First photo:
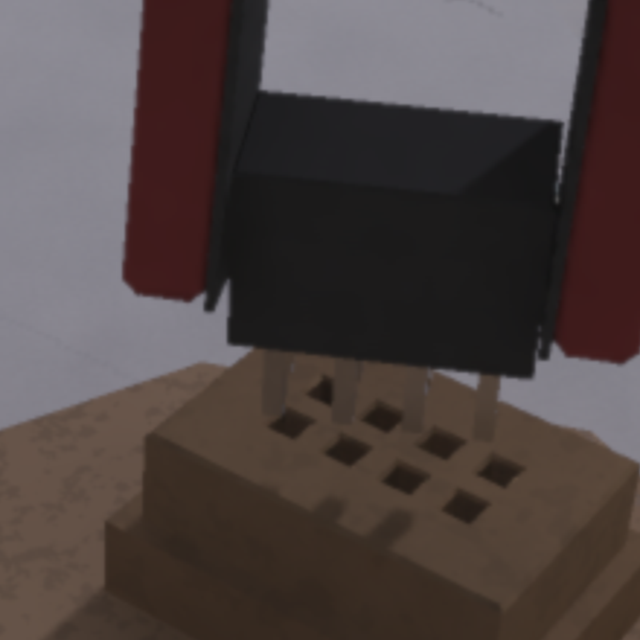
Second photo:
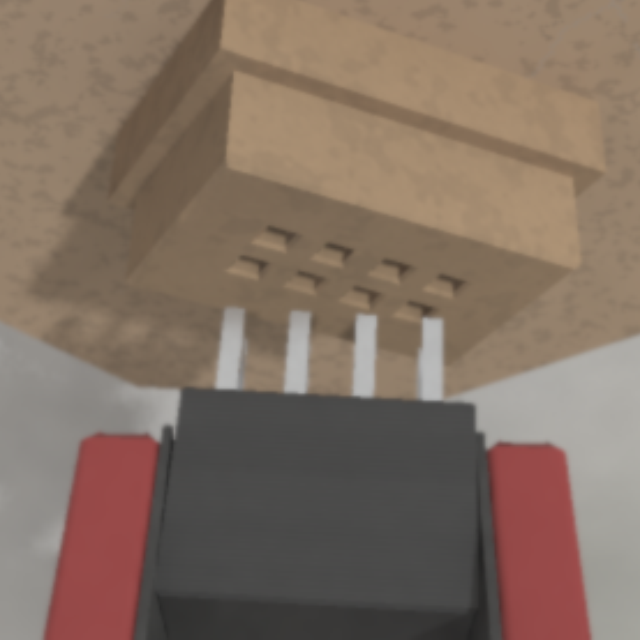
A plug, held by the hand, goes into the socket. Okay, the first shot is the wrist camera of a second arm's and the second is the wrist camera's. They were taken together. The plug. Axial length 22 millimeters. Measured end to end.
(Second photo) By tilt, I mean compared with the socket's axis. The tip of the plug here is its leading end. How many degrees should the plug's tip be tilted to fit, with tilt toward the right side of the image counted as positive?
-2°
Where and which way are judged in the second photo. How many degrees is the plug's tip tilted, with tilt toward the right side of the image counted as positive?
2°
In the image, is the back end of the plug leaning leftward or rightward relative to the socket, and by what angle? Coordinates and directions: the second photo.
Leftward, 2°
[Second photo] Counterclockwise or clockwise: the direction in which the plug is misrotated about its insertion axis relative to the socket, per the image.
counterclockwise
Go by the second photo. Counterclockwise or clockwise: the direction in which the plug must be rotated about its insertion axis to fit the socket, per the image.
clockwise
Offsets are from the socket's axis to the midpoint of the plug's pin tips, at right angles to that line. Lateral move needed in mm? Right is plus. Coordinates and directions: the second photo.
1.2 mm
